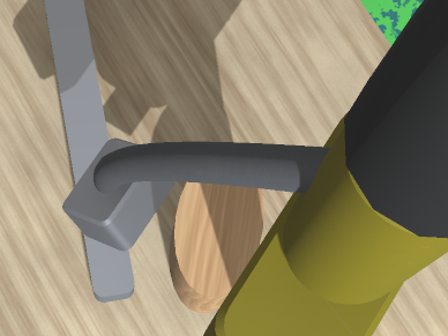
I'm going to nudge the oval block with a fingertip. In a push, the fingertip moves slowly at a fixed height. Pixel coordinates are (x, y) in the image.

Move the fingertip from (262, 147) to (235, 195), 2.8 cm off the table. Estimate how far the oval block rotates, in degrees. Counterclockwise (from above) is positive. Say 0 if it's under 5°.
0
